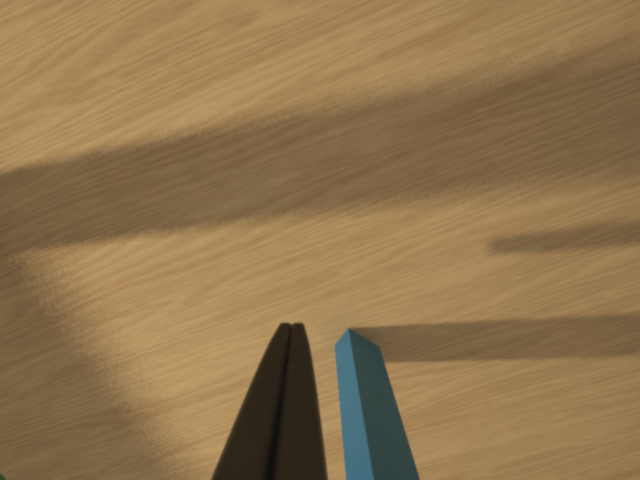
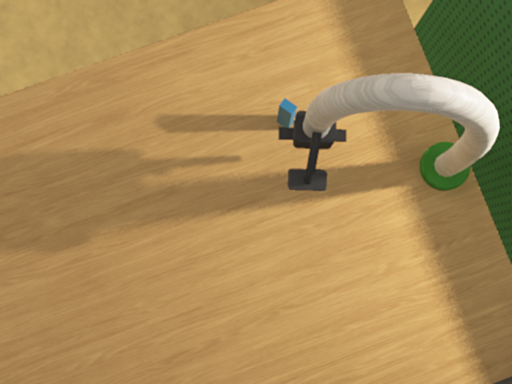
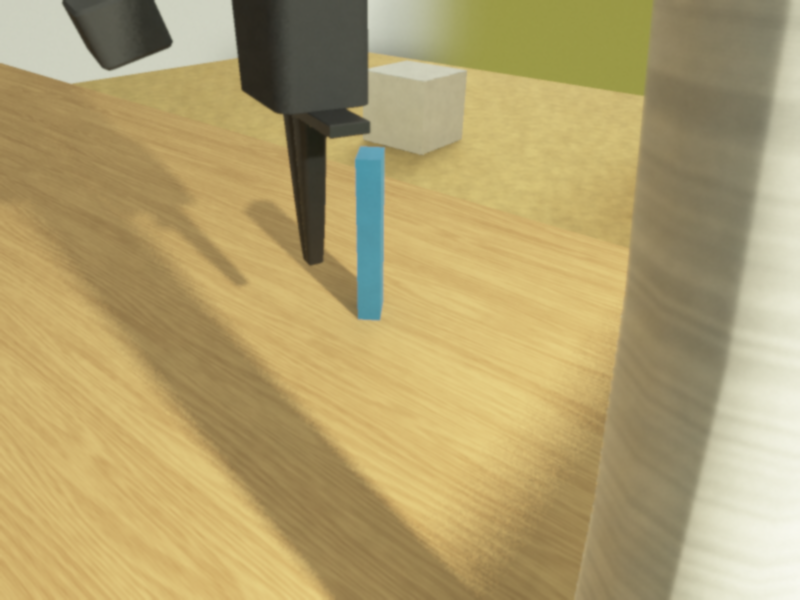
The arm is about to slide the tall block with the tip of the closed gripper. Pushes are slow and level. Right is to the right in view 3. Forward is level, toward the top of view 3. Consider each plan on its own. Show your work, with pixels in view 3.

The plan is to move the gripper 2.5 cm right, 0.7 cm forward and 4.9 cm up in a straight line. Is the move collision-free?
Path of the gripper's tip: (313, 262) to (355, 179)
Height above the table: 7.2 cm to 12.1 cm
Nothing is in the way.
Answer: Yes

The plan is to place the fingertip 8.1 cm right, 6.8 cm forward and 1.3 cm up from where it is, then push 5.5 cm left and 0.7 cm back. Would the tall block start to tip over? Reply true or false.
Center of mass: (370, 237)
Path: (443, 200) to (362, 202)
The push is 8.5 cm up, and the edge of the base is 0.8 cm past the center of mass.
Tipping takes table friction over about 0.1, and most tables have more.
Answer: true

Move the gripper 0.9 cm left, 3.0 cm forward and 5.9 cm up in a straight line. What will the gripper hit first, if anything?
Path of the gripper's tip: (313, 262) to (297, 147)
Height above the table: 7.2 cm to 13.2 cm
Nothing is in the way.
Answer: Nothing
